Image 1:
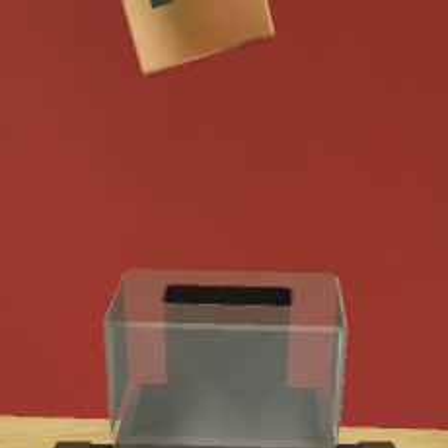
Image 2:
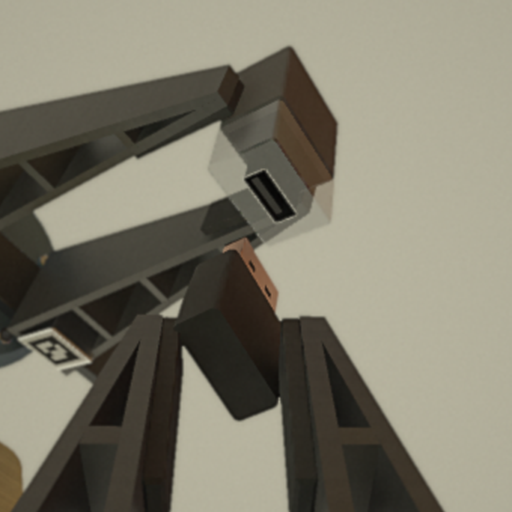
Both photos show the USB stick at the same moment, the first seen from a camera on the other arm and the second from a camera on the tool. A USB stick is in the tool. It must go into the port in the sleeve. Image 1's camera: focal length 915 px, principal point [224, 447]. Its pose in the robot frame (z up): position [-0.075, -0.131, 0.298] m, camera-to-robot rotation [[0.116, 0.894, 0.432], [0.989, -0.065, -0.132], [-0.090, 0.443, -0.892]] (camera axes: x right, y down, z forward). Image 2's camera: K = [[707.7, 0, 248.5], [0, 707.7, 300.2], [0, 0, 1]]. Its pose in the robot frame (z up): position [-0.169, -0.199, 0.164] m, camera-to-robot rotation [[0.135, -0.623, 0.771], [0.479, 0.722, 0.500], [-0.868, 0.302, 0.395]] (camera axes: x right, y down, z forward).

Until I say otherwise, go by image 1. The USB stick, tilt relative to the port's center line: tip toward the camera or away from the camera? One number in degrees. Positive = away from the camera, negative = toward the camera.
-12

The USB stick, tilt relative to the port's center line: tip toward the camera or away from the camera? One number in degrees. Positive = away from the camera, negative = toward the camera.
-12

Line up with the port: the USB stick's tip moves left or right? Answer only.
right

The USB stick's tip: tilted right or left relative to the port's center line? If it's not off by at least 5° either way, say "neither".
right

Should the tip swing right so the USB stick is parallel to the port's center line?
no

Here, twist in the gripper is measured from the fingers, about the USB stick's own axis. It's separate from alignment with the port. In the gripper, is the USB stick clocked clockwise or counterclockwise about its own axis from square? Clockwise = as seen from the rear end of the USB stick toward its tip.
counterclockwise

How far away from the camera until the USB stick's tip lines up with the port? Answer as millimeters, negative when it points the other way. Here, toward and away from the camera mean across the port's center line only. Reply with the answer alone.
-0.1

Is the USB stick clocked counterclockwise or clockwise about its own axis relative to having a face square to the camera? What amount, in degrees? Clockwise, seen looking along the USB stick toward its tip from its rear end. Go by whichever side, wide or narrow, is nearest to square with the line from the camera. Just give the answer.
clockwise, 4°
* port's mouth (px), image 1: [227, 295]
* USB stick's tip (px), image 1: [210, 57]
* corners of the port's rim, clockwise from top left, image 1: [168, 285], [289, 288], [290, 306], [163, 303]
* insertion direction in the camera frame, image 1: [-0.01, 0.87, 0.50]
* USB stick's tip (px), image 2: [251, 270]
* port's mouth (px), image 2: [270, 196]
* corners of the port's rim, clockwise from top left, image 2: [243, 178], [264, 169], [297, 214], [275, 222]
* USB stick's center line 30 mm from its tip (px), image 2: [228, 362]
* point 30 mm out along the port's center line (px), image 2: [251, 309]
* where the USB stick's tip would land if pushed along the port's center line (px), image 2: [266, 190]
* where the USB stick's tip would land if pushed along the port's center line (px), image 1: [210, 295]
